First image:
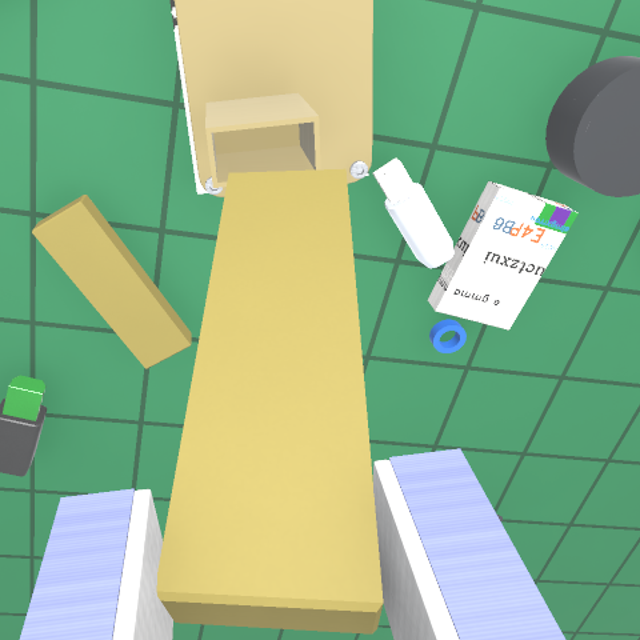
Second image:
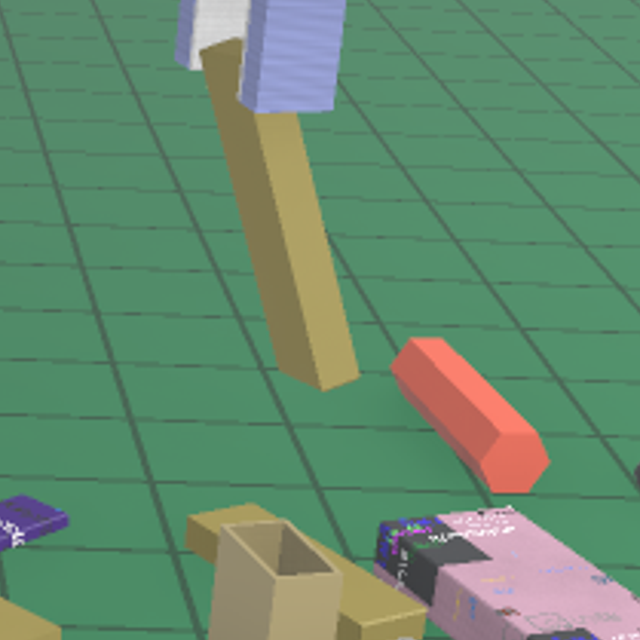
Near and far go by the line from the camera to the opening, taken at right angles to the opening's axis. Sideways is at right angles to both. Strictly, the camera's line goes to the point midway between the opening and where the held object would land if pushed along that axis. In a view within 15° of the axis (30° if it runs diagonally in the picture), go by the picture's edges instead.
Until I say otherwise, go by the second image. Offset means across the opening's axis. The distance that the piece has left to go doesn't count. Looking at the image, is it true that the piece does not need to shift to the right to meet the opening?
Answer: Yes

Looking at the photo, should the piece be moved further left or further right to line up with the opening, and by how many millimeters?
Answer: Further left, 4 mm

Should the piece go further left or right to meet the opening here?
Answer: left

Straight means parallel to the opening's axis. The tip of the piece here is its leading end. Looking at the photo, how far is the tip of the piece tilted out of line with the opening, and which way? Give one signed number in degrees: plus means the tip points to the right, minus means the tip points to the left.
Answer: 20°

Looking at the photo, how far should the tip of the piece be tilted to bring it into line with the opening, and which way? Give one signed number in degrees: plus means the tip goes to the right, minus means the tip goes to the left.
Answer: -20°

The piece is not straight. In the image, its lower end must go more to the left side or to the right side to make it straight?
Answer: left

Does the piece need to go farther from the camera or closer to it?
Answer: Closer to the camera, by 1 mm.

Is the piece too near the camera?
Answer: No
